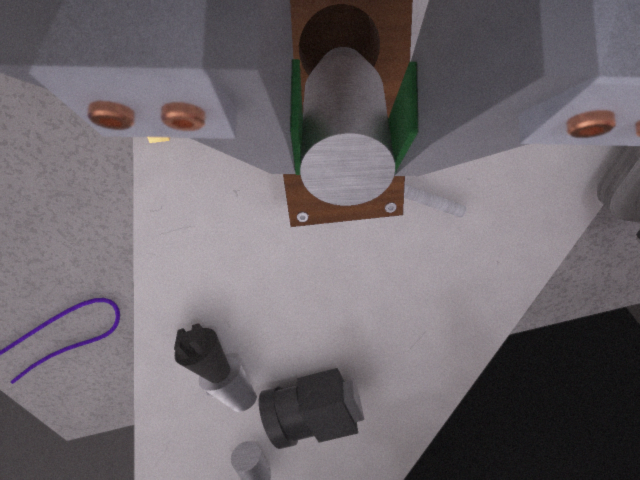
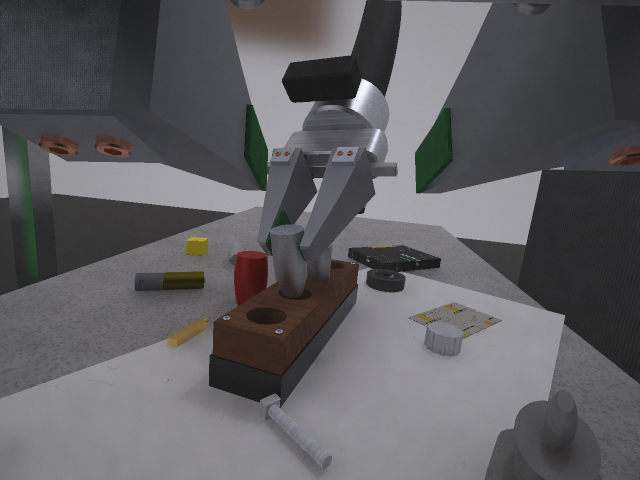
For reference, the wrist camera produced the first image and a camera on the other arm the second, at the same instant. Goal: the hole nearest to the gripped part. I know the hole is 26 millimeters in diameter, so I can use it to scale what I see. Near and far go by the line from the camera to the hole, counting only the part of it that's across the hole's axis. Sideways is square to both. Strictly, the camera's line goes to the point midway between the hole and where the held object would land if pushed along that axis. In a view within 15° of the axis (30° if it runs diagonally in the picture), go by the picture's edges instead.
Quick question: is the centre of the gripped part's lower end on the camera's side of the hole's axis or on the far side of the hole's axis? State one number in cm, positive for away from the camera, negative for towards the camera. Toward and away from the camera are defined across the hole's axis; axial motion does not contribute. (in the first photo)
+0.6
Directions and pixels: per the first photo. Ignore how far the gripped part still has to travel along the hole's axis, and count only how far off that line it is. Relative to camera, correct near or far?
Near
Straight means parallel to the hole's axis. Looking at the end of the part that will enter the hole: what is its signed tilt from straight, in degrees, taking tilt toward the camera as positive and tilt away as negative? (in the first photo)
8°
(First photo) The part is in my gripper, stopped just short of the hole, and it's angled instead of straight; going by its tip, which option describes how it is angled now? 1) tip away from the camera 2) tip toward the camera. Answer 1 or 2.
2
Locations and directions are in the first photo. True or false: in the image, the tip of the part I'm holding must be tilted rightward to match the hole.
False
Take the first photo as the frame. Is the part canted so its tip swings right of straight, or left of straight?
Right
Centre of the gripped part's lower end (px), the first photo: x=342, y=68
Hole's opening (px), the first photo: x=339, y=48
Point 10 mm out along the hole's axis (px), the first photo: x=343, y=59
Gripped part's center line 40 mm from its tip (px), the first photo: x=346, y=147
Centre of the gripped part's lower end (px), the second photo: x=293, y=293
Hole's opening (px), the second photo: x=295, y=293
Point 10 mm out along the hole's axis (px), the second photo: x=296, y=280
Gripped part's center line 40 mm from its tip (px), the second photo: x=288, y=242
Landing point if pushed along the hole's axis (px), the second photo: x=292, y=295
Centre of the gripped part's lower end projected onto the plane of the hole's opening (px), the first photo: x=341, y=66
